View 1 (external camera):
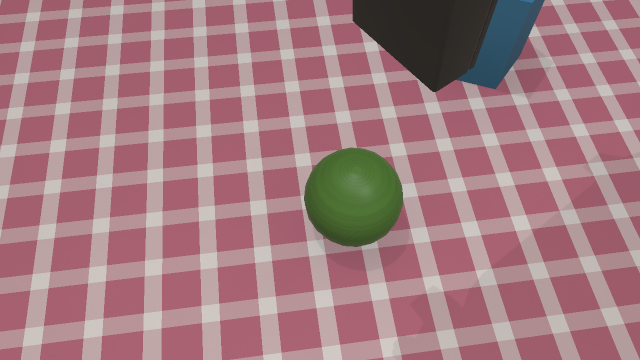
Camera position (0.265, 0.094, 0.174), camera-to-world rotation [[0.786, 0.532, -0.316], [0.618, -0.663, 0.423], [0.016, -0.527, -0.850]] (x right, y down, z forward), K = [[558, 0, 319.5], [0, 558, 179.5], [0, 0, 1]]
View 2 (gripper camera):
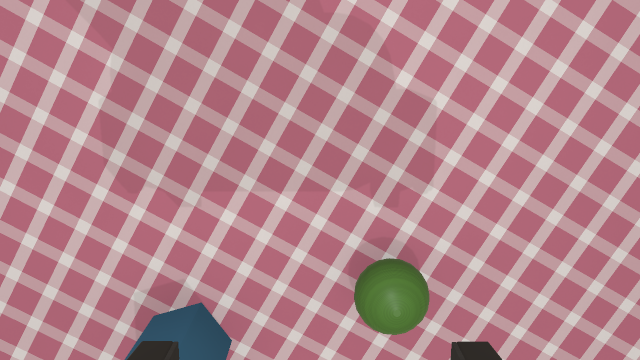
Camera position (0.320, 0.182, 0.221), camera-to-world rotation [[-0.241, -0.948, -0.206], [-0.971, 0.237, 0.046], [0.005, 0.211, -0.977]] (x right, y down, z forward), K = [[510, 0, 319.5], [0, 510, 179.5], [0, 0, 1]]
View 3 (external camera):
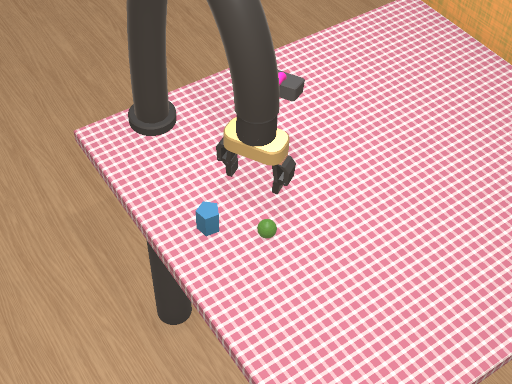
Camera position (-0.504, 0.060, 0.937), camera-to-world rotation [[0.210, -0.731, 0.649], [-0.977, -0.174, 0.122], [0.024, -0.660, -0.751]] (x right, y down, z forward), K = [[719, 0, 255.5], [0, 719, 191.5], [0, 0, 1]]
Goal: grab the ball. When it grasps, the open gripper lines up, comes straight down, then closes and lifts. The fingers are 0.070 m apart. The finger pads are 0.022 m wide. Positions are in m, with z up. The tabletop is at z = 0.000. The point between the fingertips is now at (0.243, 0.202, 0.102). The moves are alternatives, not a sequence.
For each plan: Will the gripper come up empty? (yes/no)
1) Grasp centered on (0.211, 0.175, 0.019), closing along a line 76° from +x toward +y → no
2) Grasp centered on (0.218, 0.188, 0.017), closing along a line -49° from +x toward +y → no
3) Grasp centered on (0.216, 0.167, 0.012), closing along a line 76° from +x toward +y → no
